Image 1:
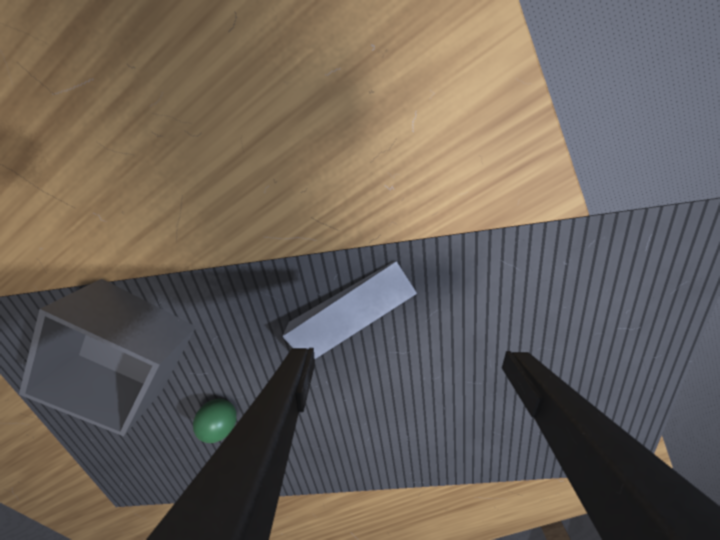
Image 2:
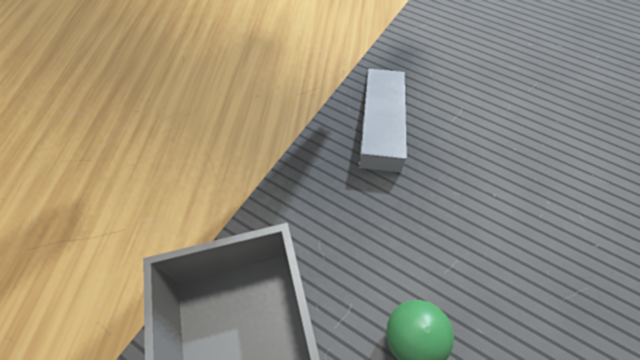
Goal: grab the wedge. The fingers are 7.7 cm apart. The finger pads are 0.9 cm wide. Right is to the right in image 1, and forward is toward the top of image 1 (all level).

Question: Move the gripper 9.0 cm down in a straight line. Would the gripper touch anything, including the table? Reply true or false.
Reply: false
